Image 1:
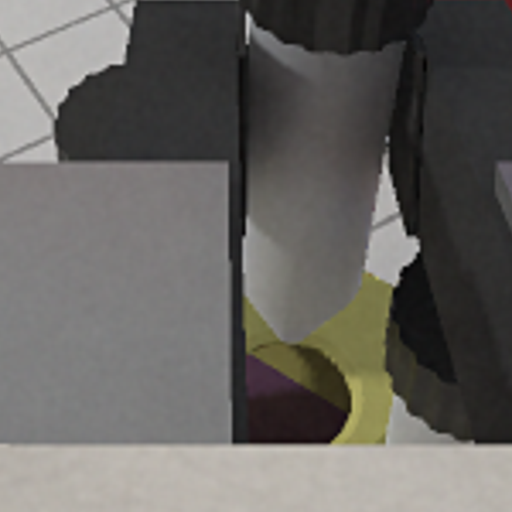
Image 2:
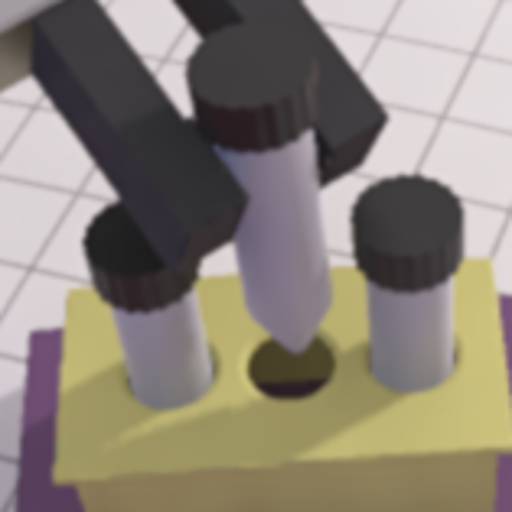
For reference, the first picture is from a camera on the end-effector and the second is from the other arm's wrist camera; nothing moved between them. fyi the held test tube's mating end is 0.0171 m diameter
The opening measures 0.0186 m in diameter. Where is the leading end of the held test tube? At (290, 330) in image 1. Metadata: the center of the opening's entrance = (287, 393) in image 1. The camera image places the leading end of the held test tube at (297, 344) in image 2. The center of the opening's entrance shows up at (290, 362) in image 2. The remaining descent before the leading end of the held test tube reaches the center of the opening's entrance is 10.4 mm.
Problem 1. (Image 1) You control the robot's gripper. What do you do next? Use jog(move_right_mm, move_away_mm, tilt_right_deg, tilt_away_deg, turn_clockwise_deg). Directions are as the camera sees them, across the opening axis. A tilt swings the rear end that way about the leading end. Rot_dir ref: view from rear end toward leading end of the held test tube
jog(0.1, -4.0, -2, 0, 0)

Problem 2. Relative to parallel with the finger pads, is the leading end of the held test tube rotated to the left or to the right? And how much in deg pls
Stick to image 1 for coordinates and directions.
2 degrees left
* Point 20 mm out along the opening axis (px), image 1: (292, 316)
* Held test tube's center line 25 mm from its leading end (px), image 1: (303, 222)
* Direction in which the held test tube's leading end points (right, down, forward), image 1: [-0.03, 0.71, 0.70]
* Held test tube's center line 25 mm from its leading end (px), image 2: (283, 265)
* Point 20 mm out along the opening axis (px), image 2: (282, 301)
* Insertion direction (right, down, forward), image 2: [0.03, 0.45, 0.89]
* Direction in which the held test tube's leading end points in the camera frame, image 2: [0.05, 0.43, 0.90]
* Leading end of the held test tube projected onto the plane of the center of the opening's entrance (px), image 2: (301, 374)
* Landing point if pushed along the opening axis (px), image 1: (288, 369)

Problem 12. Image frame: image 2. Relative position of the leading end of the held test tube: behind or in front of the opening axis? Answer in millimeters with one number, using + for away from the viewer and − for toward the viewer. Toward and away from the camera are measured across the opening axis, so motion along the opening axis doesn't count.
-3.5

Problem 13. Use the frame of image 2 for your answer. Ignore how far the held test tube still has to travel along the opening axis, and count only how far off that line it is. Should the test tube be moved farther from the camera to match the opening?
Yes

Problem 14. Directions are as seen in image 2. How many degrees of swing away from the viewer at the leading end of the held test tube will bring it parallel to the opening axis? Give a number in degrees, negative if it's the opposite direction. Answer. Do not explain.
-1

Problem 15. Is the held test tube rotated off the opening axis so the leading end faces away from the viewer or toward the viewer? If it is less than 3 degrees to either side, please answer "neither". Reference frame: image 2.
neither
